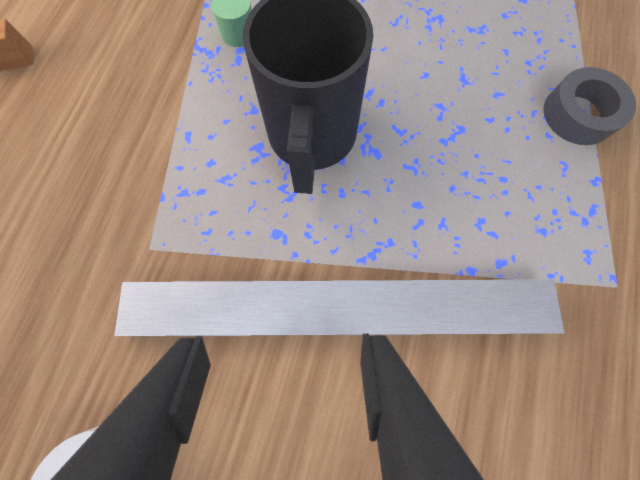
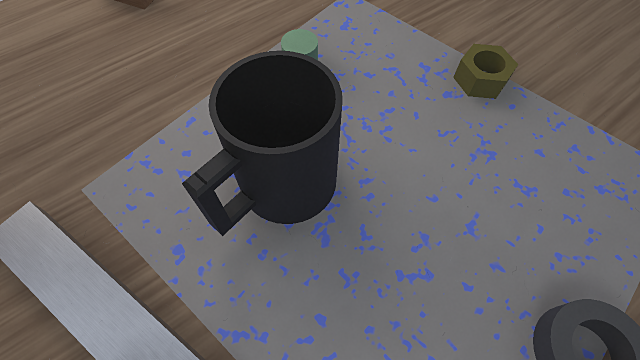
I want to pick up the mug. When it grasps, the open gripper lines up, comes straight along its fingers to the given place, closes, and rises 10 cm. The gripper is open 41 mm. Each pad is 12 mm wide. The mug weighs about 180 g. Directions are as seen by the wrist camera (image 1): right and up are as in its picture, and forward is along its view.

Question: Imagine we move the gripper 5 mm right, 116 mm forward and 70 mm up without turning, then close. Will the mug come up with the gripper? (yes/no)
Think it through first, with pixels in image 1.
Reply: Open fingertips: (277, 172) and (345, 171)
Their height above the table: 43 mm
Way in: clear.
The fingers overlap it by 11 mm from their tips.
Width at the pads: 11 mm
Once gripped, the pads press on it head-on.
Weight: about 180 g
Center of mass: (309, 104)
The pads can hold that.
Answer: yes

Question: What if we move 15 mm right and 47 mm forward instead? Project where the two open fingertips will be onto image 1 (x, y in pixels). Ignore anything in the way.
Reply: (282, 313) and (384, 311)

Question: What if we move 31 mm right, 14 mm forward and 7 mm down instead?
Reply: (321, 358) and (456, 356)

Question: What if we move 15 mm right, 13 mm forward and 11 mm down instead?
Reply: (270, 373) and (404, 371)

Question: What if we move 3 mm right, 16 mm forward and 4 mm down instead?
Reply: (231, 347) and (363, 345)

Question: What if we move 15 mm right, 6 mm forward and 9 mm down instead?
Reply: (266, 376) and (411, 374)

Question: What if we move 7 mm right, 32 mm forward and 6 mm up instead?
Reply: (256, 304) and (370, 302)
